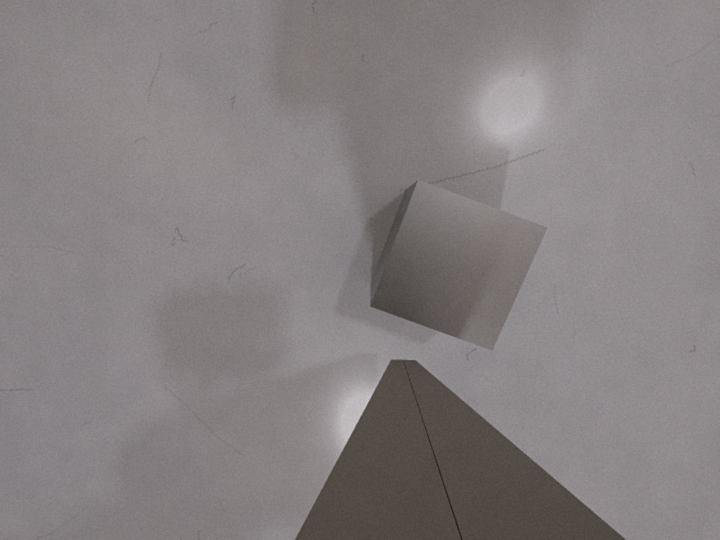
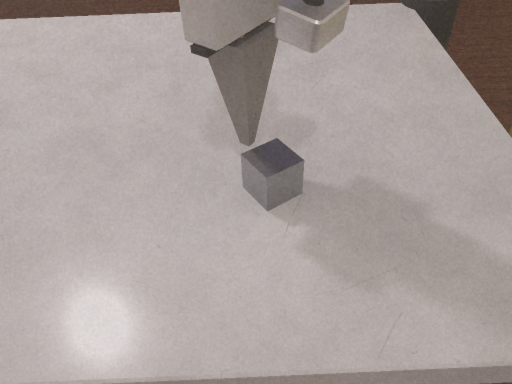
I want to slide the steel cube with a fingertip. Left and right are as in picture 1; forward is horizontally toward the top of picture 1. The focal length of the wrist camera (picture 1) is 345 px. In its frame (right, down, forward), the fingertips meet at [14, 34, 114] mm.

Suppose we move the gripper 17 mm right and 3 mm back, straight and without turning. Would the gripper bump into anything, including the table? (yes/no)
no
